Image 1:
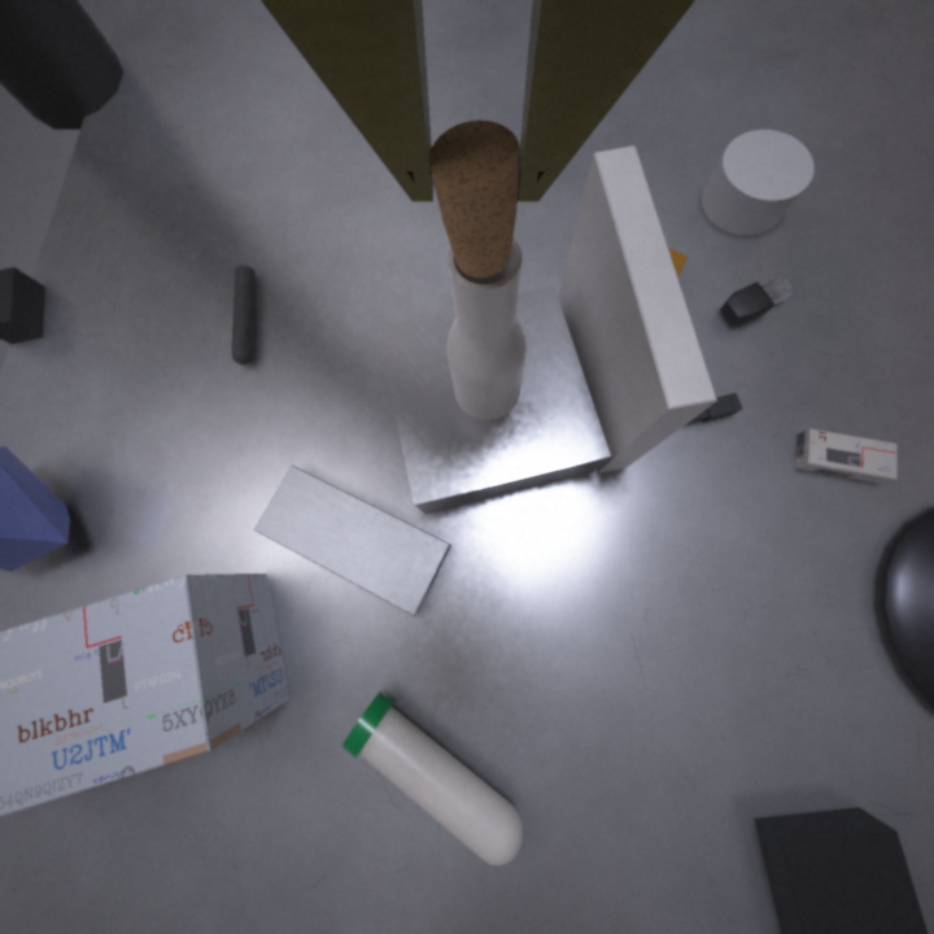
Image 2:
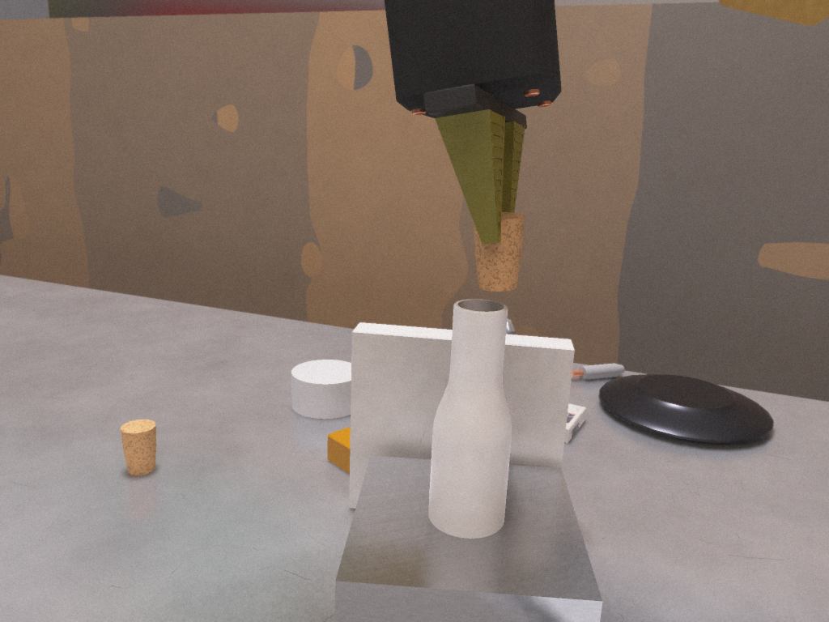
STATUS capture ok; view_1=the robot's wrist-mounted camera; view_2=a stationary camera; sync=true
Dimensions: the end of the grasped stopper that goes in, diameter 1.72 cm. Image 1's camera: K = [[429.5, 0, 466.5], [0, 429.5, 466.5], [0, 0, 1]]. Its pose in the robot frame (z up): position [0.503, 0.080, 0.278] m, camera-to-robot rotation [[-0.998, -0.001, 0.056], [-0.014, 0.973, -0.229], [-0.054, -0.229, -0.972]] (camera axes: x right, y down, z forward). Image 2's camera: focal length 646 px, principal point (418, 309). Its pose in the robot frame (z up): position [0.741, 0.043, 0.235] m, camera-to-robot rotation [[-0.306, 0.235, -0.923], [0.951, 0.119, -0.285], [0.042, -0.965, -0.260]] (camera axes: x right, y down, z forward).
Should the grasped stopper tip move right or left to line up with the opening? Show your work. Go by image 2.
Bottom at (497, 286), opening at (480, 305)
Gap along the axis ≈ 8.2 mm
Pushed straight in, it lands at (496, 307)
Its miss has a component of 15.2 px right
Scale that way ≈ 2.64 px/mm
Offset = 15.2 / 2.64 = 5.8 mm
So: left
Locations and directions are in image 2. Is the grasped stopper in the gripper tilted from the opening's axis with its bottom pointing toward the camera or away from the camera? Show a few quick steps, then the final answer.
Bottom at (497, 286)
10 mm back along its center line: (498, 260)
If it were straight, that would be at (499, 260)
The difference has a component of 0.2 px toward the camera
At about 0.48 px/mm, that's 0.2 / 0.48 = 0.4 mm
Its rear end leans asin(0.4 / 10) = 2° that way, so its bottom points away from the camera
So: away
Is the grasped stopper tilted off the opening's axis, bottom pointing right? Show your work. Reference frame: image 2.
Bottom at (497, 286)
10 mm back along its center line: (498, 260)
If it were straight, that would be at (499, 260)
The difference has a component of 1.5 px left
At about 2.7 px/mm, that's 1.5 / 2.7 = 0.6 mm
Its rear end leans asin(0.6 / 10) = 3° that way, so its bottom points right
So: yes
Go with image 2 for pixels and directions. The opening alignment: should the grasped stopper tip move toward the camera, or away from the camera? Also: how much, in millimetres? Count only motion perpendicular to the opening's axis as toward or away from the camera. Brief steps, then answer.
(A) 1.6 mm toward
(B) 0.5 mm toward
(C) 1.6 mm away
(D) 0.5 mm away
Image 2: bottom at (497, 286), opening at (480, 305)
Image 1: bottom at (482, 254), opening at (484, 257)
Let g be the gap along the axis, d the offset away from image 2's camera, and s the offset to the right in image 2
s ≈ 5.8 mm
In image 2 it looks 7.5 mm out along the axis: 0.97 g + 0.25 d = 7.5
In image 1 it looks -0.6 mm across the axis (right is positive): 0.99 d + 0.17 s = -0.6
Solving: g = 8.1 mm, d = -1.6 mm
So: C
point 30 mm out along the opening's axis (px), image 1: (483, 157)
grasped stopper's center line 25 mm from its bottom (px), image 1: (474, 162)
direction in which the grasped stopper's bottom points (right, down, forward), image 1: [0.10, 0.28, 0.96]
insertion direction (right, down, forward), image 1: [0.05, 0.23, 0.97]
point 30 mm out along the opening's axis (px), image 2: (486, 227)
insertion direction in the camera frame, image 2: [-0.04, 0.96, 0.26]
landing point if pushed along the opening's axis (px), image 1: (483, 275)
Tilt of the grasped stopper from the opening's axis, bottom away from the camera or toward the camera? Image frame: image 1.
toward
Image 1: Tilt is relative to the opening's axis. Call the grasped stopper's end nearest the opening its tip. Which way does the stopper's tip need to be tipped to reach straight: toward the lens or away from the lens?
Away from the lens, by 3°.
